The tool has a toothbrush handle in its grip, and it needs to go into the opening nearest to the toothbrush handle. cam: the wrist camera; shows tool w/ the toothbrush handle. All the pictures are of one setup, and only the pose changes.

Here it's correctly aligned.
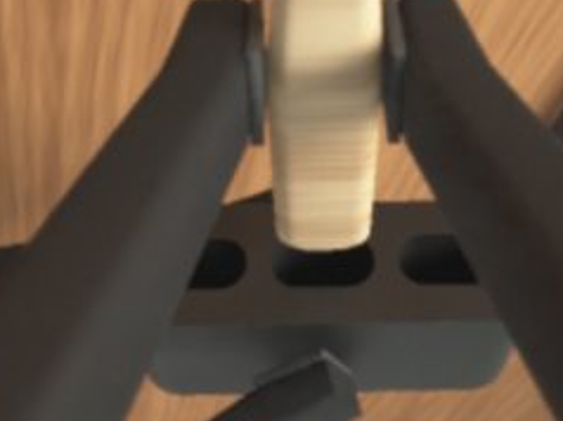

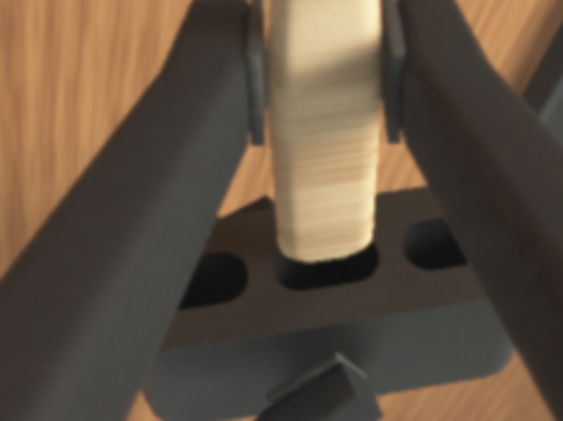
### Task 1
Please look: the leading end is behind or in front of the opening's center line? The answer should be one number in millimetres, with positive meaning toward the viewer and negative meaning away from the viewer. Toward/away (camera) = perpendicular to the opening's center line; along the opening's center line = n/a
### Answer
0
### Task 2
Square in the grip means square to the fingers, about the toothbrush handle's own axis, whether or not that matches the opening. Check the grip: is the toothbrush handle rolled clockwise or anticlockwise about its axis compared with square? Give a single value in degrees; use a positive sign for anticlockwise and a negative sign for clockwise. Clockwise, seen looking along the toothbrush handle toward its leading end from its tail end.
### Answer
8
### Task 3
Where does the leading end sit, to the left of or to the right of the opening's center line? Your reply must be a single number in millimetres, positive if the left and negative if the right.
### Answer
0
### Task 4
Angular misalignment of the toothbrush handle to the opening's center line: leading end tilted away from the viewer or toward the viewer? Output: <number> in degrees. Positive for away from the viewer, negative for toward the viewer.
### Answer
0
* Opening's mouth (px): (325, 261)
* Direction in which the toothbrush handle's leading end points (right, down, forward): [0.02, 0.61, 0.79]
